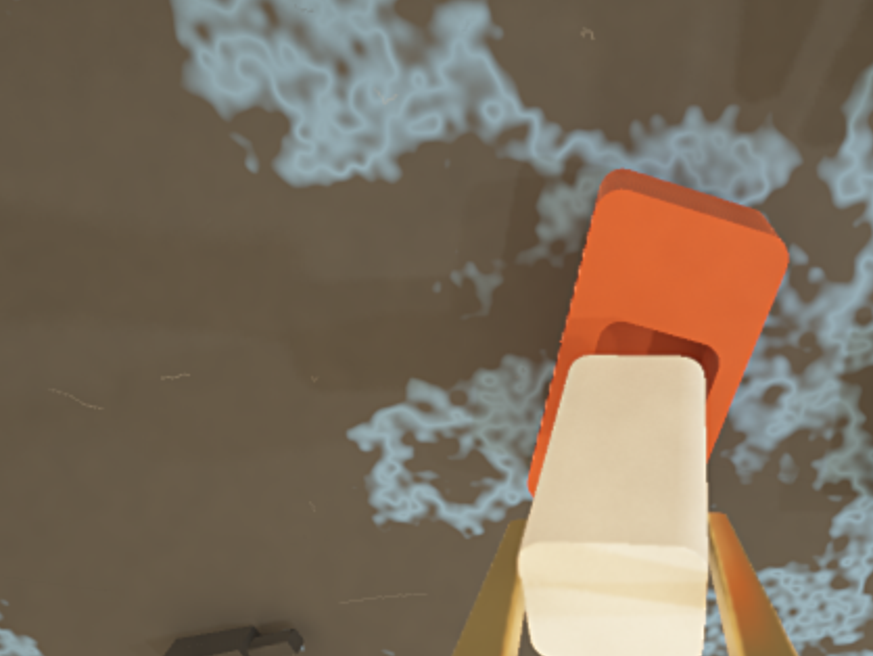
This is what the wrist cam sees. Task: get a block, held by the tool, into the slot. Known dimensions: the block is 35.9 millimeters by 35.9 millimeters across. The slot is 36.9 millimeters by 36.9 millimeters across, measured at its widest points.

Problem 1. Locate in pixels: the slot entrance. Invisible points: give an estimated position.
[647, 389]
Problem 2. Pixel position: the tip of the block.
[636, 413]
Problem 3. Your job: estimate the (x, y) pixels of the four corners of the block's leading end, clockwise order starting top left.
[567, 354], [705, 356], [699, 466], [576, 463]
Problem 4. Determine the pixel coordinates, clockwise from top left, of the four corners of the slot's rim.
[604, 315], [726, 350], [685, 454], [573, 426]
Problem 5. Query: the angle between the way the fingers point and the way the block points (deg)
11
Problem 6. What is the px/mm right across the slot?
3.3
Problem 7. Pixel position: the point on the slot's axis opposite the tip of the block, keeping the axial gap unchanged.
[649, 421]
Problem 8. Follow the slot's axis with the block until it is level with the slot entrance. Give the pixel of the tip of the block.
[636, 381]
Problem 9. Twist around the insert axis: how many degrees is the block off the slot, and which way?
17°, counterclockwise
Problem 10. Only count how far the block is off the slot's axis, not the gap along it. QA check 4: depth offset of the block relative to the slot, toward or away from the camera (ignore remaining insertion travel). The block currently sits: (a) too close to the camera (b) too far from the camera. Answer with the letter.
a
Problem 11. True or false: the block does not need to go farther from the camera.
False
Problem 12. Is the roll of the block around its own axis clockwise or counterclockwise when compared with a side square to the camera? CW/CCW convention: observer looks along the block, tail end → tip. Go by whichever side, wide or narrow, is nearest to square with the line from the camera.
Counterclockwise
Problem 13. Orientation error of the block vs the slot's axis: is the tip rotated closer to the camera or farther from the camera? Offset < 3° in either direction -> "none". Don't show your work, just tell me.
Closer
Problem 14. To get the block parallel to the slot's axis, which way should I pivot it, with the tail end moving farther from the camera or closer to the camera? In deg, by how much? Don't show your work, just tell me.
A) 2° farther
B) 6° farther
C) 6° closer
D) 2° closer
C
